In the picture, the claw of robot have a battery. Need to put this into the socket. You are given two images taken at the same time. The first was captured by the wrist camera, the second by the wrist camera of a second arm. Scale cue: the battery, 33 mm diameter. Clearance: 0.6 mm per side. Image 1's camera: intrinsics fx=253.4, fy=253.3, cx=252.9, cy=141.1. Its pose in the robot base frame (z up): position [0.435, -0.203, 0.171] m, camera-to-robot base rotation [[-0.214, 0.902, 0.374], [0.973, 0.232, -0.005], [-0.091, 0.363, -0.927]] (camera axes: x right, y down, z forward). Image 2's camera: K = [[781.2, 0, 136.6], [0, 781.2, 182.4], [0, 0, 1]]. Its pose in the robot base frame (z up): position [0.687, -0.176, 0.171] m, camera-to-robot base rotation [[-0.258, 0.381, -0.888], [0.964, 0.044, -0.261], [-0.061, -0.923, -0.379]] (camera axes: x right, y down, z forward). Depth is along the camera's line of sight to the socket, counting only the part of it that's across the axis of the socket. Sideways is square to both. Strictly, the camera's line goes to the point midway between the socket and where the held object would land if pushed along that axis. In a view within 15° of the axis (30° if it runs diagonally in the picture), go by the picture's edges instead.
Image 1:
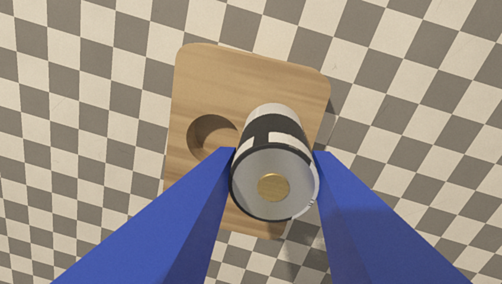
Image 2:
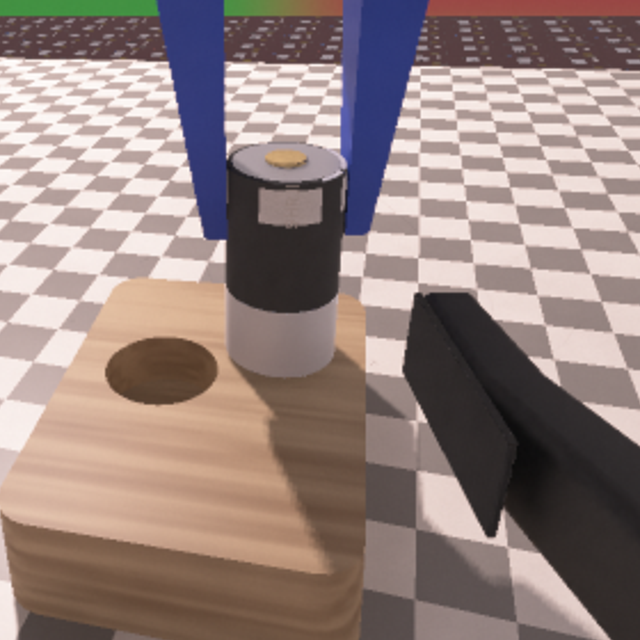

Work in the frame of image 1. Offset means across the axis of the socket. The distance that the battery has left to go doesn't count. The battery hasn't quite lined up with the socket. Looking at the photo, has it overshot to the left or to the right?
It has overshot to the right.

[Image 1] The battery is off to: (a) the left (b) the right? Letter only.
b

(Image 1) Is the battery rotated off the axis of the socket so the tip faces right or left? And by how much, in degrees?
Left, 1°

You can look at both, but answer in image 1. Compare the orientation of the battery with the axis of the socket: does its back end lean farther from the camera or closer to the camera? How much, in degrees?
0°

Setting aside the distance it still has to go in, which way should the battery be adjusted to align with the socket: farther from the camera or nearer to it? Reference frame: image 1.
Farther

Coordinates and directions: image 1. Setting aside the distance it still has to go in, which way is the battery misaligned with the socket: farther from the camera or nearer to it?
Nearer
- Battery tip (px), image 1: [272, 130]
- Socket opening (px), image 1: [213, 141]
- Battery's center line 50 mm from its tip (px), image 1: [273, 171]
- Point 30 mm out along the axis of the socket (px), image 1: [199, 162]
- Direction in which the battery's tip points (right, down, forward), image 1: [0.07, -0.37, 0.93]
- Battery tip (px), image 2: [279, 345]
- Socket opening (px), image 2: [161, 368]
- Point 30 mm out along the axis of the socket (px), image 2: [156, 281]
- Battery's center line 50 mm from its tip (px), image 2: [284, 197]
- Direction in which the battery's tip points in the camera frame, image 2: [0.04, 0.92, 0.39]
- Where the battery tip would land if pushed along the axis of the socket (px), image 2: [279, 349]
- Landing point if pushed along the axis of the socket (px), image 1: [272, 129]

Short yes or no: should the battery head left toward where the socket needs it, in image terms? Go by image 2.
Yes

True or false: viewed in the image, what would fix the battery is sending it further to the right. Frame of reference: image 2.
False
